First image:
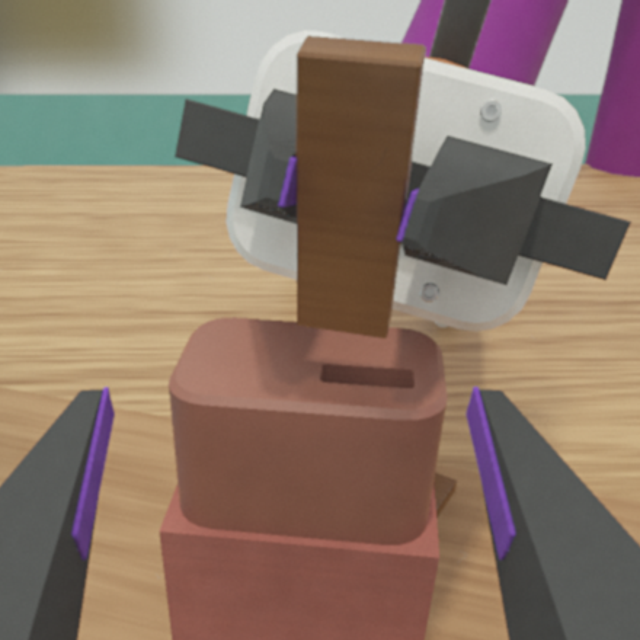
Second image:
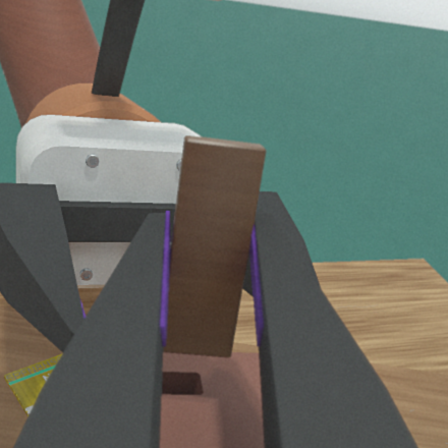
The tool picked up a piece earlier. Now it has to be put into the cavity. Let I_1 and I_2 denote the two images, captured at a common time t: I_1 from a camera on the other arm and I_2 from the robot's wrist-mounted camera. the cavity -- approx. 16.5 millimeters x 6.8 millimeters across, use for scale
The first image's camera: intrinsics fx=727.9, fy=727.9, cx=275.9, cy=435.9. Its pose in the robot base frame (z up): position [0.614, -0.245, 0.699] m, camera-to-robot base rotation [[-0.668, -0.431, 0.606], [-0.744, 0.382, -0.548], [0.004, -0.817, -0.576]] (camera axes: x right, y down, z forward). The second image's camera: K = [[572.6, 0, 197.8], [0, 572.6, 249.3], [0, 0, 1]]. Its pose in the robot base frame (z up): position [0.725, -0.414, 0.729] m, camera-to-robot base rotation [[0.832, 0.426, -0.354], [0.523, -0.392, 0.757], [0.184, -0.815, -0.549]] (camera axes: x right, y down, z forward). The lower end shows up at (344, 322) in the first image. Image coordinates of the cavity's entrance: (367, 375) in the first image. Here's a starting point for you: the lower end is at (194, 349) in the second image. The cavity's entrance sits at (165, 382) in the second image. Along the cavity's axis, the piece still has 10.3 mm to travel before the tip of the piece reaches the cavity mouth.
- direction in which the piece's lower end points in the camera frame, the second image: [-0.13, 0.94, 0.32]
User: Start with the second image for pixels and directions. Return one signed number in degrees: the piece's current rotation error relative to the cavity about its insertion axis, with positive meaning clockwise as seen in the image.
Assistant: 7
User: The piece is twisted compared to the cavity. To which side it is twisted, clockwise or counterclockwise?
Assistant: Clockwise
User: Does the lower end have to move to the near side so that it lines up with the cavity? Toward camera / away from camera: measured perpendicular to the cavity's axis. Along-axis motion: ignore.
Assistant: yes
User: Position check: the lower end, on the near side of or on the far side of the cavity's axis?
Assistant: far side
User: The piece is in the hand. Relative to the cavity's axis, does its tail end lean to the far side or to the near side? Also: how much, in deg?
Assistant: 15 degrees to the far side
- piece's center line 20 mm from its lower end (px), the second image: (207, 262)
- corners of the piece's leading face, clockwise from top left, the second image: (160, 341), (226, 347), (229, 358), (160, 352)
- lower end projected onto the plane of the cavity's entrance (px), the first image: (340, 374)
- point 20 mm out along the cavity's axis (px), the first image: (376, 269)
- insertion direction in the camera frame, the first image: [0.00, 0.82, 0.58]
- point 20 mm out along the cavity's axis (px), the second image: (180, 315)
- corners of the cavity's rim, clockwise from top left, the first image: (322, 363), (413, 369), (414, 389), (319, 382)
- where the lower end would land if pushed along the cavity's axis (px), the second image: (186, 382)
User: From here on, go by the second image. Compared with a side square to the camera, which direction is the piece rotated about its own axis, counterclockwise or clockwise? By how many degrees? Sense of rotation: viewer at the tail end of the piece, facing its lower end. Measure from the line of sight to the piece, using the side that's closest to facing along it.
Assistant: 8 degrees counterclockwise
